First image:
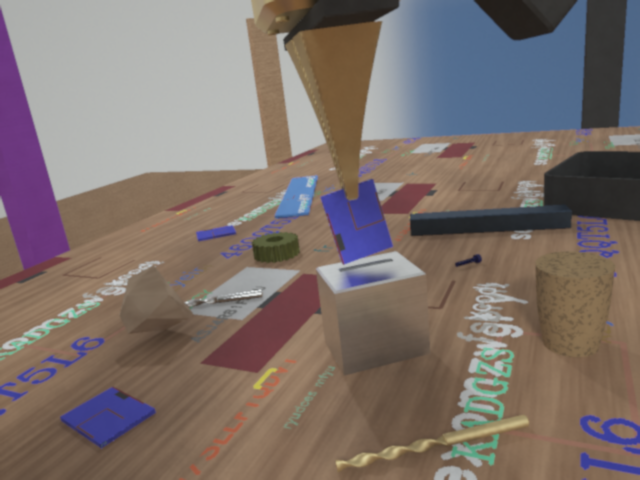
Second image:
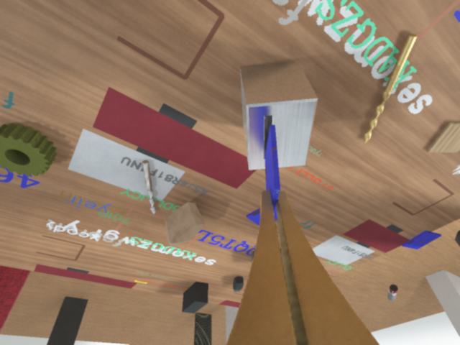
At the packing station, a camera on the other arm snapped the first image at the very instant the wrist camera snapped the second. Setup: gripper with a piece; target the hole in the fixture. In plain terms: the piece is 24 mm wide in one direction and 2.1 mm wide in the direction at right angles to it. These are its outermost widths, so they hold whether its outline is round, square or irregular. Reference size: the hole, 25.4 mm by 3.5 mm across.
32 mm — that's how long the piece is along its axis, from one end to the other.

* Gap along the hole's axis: 4 mm
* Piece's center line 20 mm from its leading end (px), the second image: (271, 179)

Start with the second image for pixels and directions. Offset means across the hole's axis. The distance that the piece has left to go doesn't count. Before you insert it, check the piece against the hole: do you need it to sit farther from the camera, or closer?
Farther
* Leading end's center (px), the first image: (367, 255)
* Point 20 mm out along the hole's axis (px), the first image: (362, 222)
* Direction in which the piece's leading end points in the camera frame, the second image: [0.03, -0.83, 0.55]
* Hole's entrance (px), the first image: (366, 264)
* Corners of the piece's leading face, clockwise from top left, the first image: (342, 264), (391, 245), (393, 246), (343, 265)
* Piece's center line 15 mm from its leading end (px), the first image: (358, 224)

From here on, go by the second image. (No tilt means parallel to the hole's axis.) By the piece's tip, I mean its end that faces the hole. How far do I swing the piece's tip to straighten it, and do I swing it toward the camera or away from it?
9°, away from the camera
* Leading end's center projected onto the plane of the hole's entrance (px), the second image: (268, 137)

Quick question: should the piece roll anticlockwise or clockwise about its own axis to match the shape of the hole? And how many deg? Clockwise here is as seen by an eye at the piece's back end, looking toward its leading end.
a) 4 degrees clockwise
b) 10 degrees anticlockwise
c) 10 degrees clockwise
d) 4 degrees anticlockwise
d

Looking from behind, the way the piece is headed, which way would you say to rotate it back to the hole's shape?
Counterclockwise.
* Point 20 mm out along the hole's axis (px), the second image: (274, 168)
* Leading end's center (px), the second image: (269, 142)
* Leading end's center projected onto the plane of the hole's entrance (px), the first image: (368, 264)

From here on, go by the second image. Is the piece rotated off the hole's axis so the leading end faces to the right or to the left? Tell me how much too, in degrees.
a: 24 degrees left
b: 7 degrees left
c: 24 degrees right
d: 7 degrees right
d

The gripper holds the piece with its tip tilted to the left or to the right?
The tip is tilted to the right.
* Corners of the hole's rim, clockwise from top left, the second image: (264, 116), (272, 115), (270, 157), (264, 158)
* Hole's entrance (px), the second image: (268, 138)
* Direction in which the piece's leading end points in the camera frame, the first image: [0.30, 0.91, 0.27]

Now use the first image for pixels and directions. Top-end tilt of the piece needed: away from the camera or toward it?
The top end needs tilting 2° toward the camera.

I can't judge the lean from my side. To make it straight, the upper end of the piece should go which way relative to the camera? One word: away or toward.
toward
